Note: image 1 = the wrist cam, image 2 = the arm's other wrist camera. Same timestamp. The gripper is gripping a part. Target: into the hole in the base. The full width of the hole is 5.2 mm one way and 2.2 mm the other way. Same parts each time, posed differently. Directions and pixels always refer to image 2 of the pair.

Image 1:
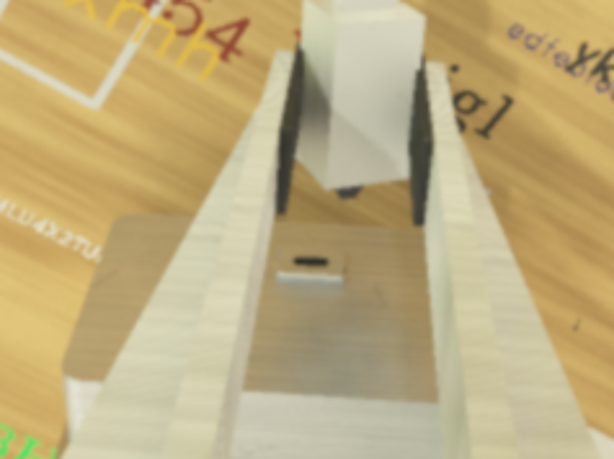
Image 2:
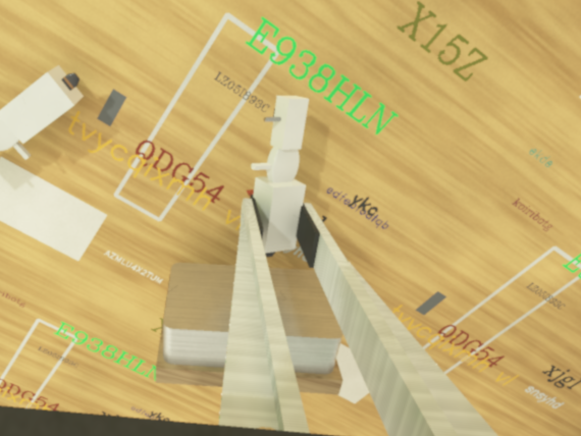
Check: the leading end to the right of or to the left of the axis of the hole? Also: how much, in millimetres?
4.2 mm right

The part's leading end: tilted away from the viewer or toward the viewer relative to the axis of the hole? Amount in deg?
8° toward

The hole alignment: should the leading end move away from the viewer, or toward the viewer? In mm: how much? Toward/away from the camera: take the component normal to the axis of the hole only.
3.9 mm toward

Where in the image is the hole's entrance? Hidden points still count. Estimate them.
[253, 281]

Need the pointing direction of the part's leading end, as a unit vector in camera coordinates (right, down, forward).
[-0.07, 0.93, 0.37]

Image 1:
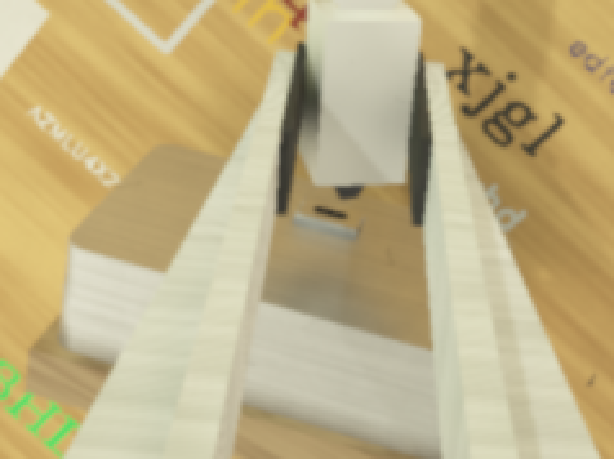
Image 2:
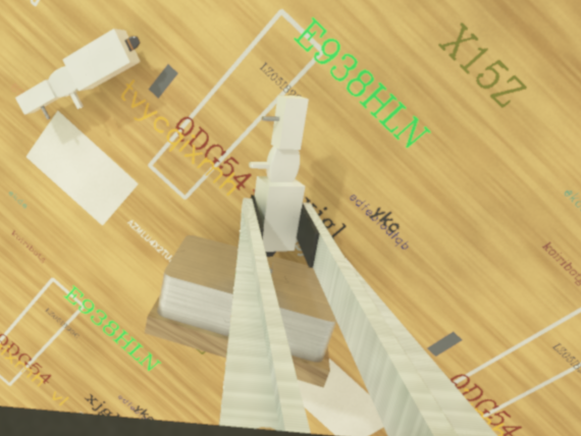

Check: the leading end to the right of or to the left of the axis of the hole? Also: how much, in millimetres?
2.4 mm right

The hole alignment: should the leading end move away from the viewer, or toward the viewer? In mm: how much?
2.5 mm away

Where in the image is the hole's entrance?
[260, 262]

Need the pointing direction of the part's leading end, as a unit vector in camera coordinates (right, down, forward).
[-0.07, 0.93, 0.37]

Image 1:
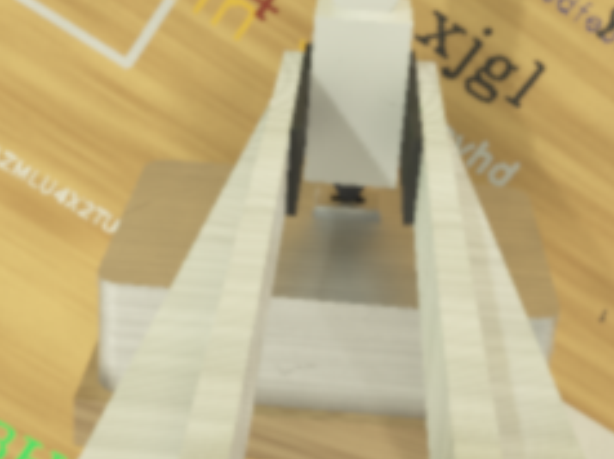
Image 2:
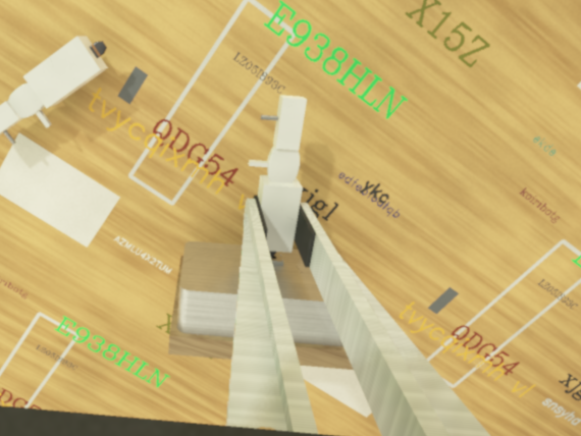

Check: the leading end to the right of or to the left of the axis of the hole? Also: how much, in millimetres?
0.0 mm

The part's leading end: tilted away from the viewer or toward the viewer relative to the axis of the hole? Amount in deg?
0°

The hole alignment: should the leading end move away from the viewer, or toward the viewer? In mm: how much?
0.0 mm

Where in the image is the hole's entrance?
[269, 256]

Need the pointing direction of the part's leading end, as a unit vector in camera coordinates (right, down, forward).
[-0.07, 0.93, 0.37]

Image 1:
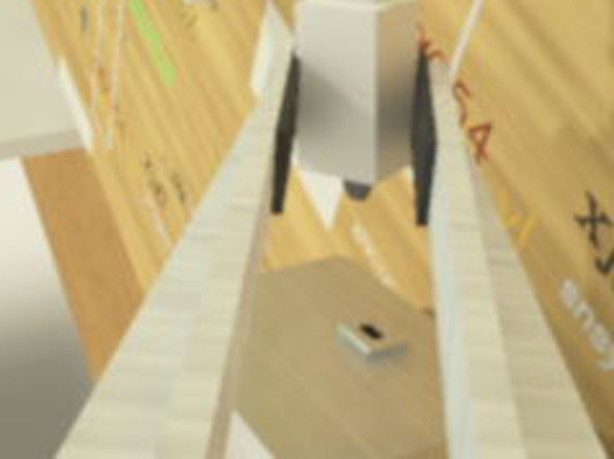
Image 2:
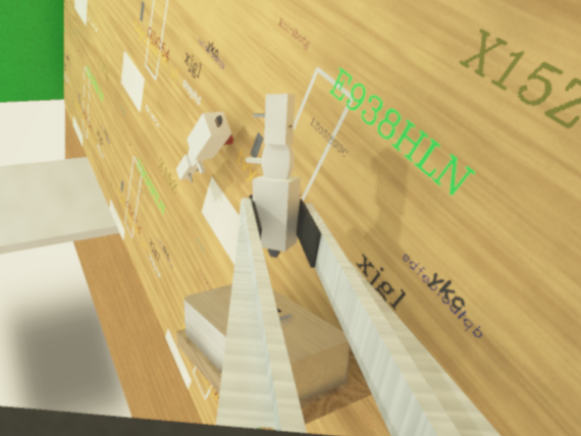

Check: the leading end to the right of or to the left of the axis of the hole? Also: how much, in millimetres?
1.0 mm left

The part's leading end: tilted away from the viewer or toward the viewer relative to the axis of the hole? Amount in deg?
1° toward

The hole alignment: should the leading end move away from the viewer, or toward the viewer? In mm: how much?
2.3 mm away

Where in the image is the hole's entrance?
[276, 309]

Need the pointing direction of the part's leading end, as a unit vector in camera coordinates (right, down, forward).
[0.01, 0.97, 0.25]
